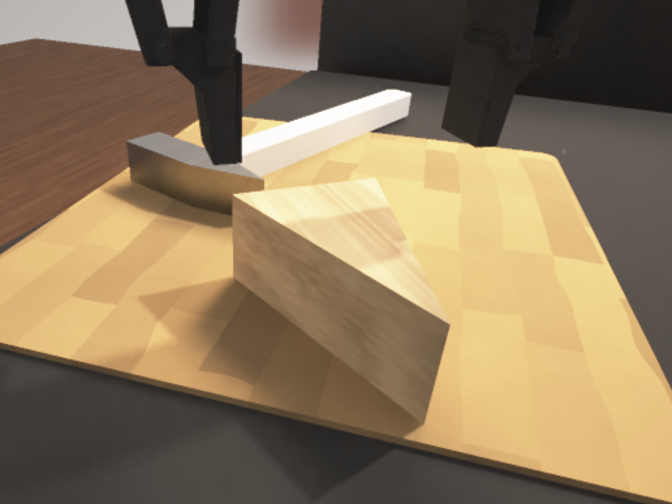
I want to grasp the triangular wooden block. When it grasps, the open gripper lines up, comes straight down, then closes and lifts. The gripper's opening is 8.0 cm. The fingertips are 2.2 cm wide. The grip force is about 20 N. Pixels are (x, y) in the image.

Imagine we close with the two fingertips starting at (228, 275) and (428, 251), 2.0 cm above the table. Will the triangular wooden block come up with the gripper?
Yes
